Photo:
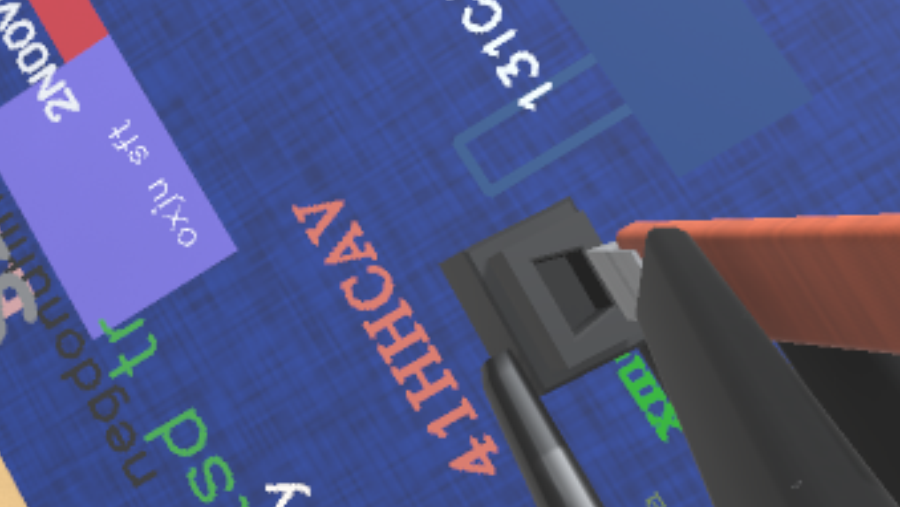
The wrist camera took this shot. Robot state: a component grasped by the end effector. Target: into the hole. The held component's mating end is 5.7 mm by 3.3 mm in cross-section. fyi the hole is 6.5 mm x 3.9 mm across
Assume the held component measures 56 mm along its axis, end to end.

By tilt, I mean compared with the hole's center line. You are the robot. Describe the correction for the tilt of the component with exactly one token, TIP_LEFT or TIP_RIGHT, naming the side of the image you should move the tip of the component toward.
TIP_RIGHT
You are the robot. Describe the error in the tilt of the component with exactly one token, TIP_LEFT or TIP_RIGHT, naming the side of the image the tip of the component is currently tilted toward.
TIP_LEFT
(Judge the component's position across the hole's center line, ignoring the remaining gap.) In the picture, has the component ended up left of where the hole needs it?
No
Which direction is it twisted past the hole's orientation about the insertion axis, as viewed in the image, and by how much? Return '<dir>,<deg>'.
counterclockwise,3
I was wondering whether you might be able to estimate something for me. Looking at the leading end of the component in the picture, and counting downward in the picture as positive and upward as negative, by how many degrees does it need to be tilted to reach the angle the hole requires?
+5°
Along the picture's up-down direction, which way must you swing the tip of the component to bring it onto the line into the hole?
Downward
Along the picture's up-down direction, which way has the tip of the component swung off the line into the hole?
Upward
